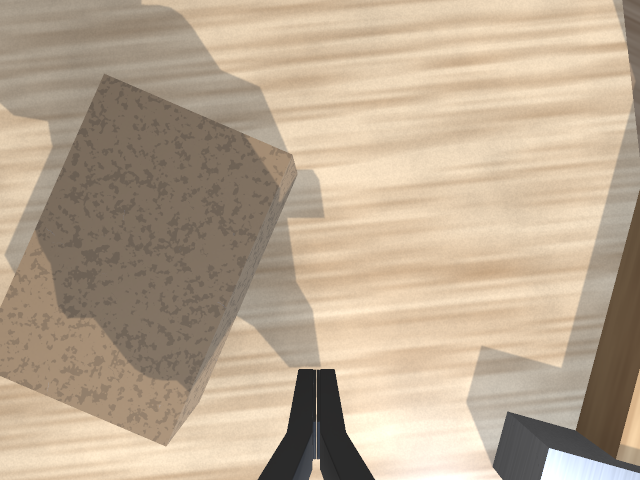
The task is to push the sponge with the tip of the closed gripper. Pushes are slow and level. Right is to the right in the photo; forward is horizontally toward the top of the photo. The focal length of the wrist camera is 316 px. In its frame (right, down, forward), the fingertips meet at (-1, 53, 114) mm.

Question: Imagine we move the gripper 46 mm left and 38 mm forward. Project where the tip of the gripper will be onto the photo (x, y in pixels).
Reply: (187, 281)

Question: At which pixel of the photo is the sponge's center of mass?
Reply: (157, 257)

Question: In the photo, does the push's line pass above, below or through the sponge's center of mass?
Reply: Through it

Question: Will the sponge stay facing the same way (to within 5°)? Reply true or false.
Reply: true

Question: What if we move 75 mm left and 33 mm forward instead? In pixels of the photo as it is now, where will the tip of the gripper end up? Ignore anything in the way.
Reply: (107, 296)

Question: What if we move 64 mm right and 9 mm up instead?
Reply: (506, 398)

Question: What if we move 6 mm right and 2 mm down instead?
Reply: (333, 385)

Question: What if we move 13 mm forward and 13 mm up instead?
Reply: (316, 365)

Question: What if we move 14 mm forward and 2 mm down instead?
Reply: (316, 347)

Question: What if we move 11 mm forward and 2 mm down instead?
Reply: (316, 354)
